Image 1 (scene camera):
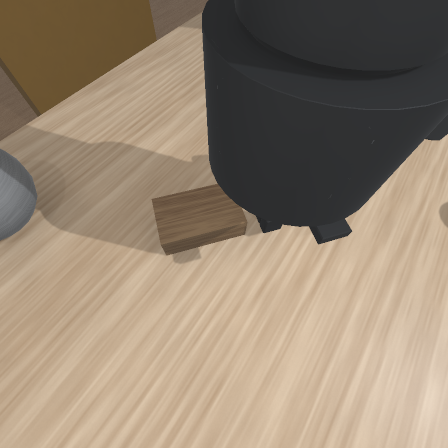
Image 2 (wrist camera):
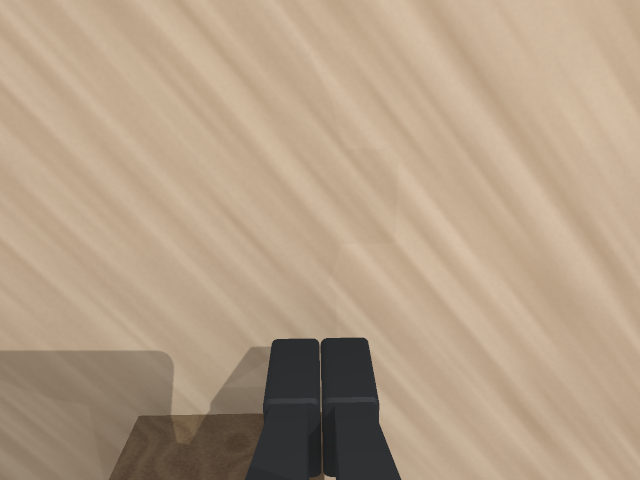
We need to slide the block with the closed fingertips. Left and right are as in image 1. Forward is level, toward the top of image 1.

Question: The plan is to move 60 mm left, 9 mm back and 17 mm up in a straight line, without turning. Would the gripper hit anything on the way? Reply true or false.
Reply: true
